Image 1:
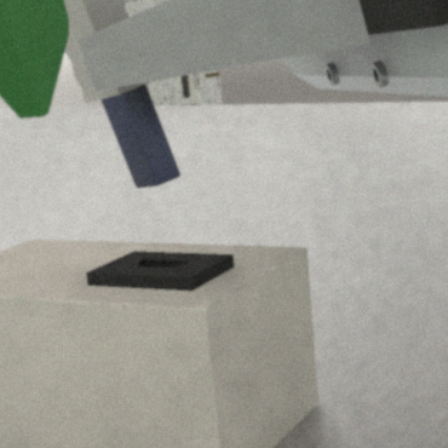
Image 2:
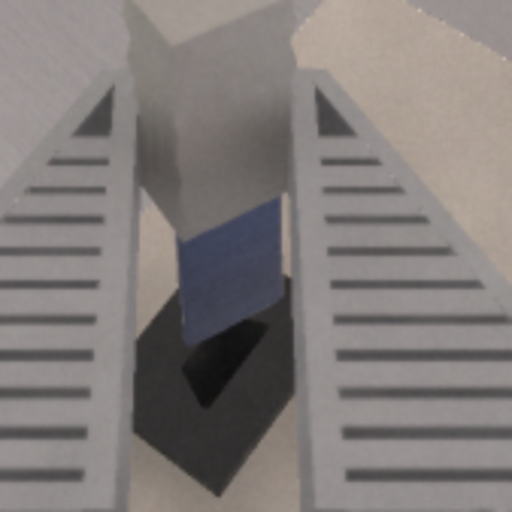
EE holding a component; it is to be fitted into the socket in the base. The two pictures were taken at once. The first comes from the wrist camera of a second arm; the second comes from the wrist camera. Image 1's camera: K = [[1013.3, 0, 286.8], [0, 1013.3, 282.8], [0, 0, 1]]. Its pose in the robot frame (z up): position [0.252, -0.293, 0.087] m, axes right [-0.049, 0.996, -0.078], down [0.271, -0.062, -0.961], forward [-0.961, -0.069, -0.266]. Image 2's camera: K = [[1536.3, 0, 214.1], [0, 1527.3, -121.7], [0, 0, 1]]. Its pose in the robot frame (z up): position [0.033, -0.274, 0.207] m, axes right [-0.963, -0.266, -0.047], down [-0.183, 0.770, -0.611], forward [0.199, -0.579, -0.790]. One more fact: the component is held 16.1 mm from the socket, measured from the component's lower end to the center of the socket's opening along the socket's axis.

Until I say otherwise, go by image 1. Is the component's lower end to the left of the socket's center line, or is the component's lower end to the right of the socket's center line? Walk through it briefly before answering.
Tip at (155, 182), socket at (160, 263)
Gap along the axis ≈ 16.1 mm
Pushed straight in, it lands at (164, 261)
Its miss has a component of 4.5 px to the right
Scale that way ≈ 5.01 px/mm
Offset = 4.5 / 5.01 = 0.9 mm
=> right
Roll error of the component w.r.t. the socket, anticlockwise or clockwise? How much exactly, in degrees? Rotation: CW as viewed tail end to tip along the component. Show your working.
Across its tip, its midline runs from (146, 187) to (164, 178)
Matched to the socket, that would run from (149, 186) to (161, 178)
So it's rolled about 22° clockwise
=> 22° clockwise
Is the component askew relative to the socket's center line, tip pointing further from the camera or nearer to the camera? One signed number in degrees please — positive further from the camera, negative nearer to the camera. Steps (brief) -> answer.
If it were straight, the component would be seen about 81° from end-on
It's seen about 81° from end-on
Its tail end leans 81 - 81 = 0°
=> 0
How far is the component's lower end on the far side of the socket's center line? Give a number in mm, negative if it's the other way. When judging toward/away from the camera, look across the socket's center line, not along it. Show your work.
Image 1: tip at (155, 182), socket at (160, 263)
Image 2: tip at (224, 306), socket at (220, 354)
Let g be the gap along the axis, d the offset away from image 1's camera, and s the offset to the right in image 1
s ≈ 0.9 mm
In image 1 it looks 15.9 mm out along the axis: 0.97 g + 0.24 d = 15.9
In image 2 it looks 1.0 mm across the axis (right is positive): 0.98 d - 0.19 s = 1.0
Solving: g = 16.1 mm, d = 1.2 mm
=> +1.2
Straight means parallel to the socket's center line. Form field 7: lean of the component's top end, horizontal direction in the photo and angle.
Left, 15°
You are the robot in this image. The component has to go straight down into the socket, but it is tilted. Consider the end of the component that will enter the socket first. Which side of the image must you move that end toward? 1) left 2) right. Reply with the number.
1
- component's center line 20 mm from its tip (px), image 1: (117, 85)
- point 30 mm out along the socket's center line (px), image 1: (143, 112)
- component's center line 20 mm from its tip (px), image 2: (217, 176)
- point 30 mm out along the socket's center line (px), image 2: (206, 241)
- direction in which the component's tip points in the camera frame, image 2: [0.04, 0.79, 0.61]
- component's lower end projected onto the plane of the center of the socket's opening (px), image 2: (230, 362)
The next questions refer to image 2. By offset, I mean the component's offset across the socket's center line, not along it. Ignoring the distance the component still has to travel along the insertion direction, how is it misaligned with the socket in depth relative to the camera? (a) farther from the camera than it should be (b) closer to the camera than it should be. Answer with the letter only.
b
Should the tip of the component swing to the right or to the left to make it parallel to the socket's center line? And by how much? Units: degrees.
2° right
